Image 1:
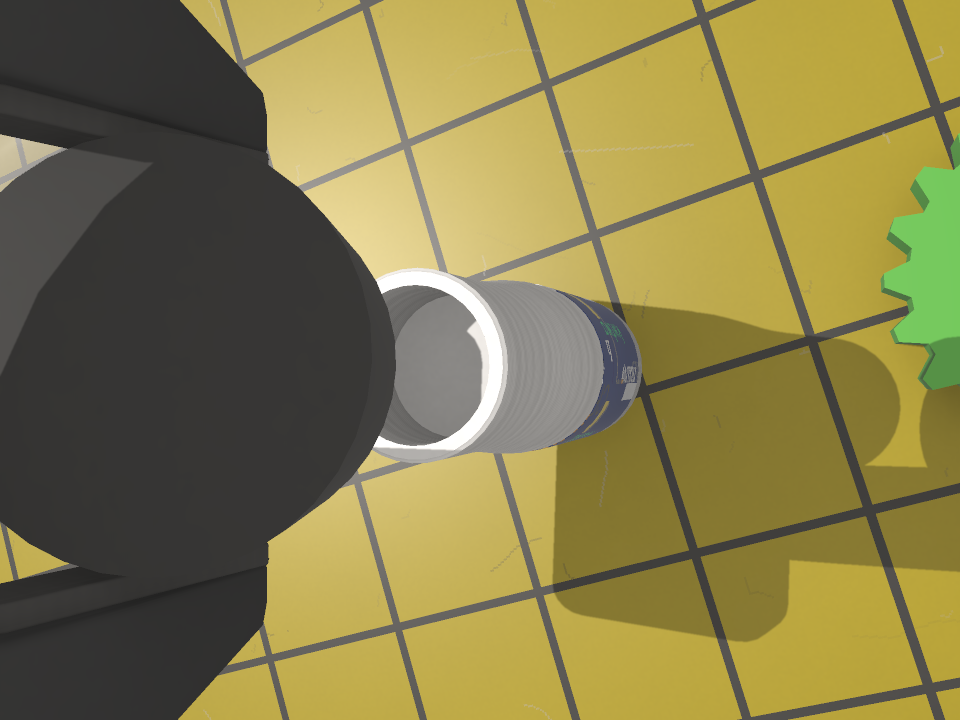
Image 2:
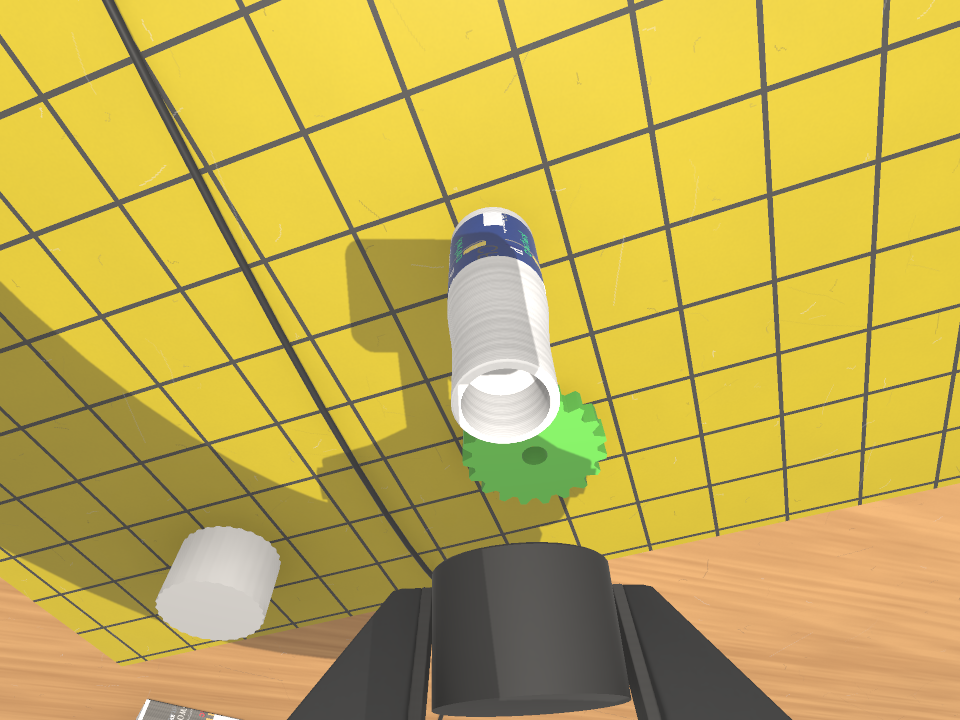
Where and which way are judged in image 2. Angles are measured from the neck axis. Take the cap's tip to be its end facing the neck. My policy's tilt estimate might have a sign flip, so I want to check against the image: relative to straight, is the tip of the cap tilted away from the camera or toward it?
The tip is tilted toward the camera.
